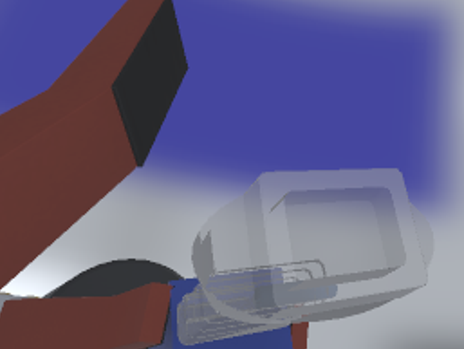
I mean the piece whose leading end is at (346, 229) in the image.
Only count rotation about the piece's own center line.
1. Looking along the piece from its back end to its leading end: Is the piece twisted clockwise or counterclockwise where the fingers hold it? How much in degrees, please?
Clockwise, 13°

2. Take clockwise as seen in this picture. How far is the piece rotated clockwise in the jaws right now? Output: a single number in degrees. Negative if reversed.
-13
